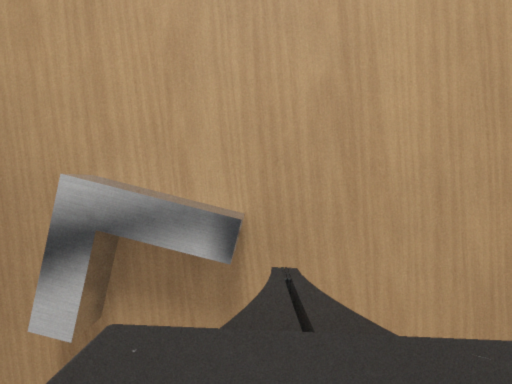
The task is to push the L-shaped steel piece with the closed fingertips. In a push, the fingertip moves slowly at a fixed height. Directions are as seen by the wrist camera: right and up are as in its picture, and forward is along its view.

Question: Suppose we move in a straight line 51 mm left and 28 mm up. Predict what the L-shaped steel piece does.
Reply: It slides, and turns counterclockwise by about 10° (seen from above).

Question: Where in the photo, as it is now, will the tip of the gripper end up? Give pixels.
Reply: (206, 233)

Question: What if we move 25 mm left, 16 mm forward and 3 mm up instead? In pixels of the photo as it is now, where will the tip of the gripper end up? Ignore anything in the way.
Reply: (247, 264)

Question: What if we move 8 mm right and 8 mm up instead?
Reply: (295, 264)

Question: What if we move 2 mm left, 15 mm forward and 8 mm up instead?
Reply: (278, 258)

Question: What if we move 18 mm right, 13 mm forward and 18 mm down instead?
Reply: (307, 294)
